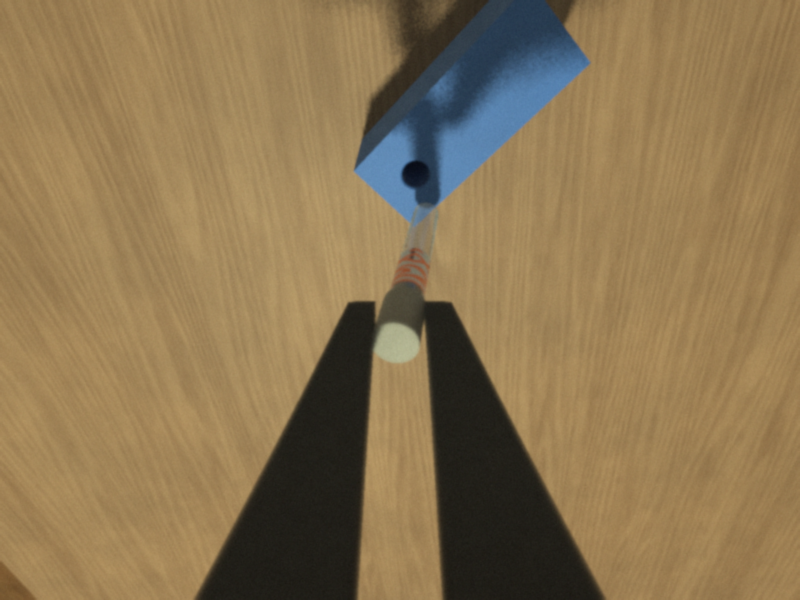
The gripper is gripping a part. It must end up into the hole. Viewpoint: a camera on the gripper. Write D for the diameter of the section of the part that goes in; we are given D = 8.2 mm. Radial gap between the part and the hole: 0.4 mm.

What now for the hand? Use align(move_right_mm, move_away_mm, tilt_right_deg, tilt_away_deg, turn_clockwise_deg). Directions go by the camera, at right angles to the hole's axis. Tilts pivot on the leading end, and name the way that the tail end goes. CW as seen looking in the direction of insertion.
align(-2.0, -10.8, 7, 2, 0)
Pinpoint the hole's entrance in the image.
(415, 174)
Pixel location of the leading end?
(426, 213)
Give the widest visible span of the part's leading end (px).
23 px
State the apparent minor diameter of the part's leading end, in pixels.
21 px
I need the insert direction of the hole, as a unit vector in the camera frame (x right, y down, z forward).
[0.00, -0.53, 0.85]
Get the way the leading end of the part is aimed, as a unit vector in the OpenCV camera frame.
[0.13, -0.51, 0.85]
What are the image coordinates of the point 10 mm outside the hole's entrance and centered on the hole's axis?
(416, 185)
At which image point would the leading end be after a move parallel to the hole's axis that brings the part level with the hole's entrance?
(425, 205)
